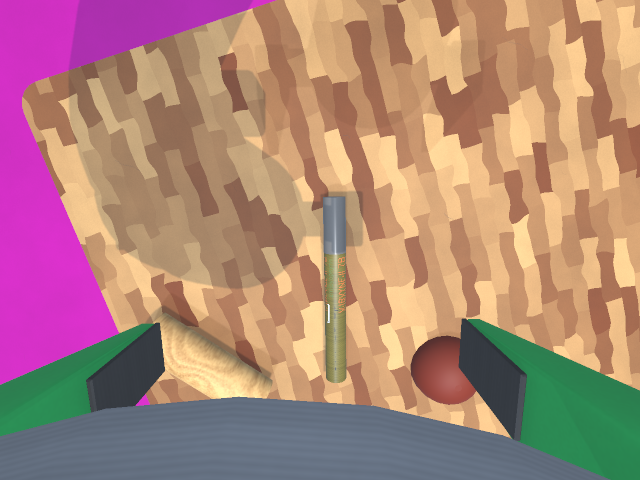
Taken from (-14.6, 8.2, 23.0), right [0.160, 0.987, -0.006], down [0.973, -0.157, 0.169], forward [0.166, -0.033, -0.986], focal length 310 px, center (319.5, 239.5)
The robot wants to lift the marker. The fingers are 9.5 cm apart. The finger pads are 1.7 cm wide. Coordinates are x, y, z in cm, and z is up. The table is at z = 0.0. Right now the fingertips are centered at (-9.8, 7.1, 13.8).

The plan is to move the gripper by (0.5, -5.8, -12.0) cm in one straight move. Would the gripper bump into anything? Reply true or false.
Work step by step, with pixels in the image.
Path of the gripper's tip: (310, 344) to (236, 278)
Height above the table: 13.8 cm to 1.8 cm
Nothing is in the way.
Answer: false

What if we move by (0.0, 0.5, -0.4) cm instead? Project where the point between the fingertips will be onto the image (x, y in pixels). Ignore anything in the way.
(325, 336)

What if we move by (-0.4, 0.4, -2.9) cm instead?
(321, 299)

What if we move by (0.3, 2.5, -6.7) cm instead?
(362, 279)

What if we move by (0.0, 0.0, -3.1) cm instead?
(313, 307)
